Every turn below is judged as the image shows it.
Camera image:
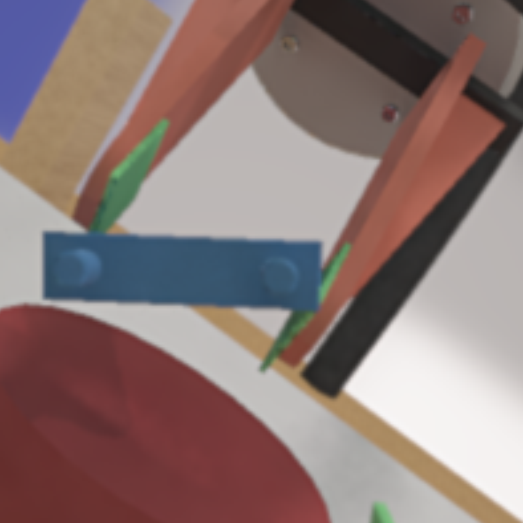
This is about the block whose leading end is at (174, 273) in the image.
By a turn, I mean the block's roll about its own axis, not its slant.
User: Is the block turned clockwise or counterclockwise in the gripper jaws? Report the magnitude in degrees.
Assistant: counterclockwise, 32 deg

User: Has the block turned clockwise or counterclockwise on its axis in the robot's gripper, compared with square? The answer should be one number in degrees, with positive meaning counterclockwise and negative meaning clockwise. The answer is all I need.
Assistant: 32
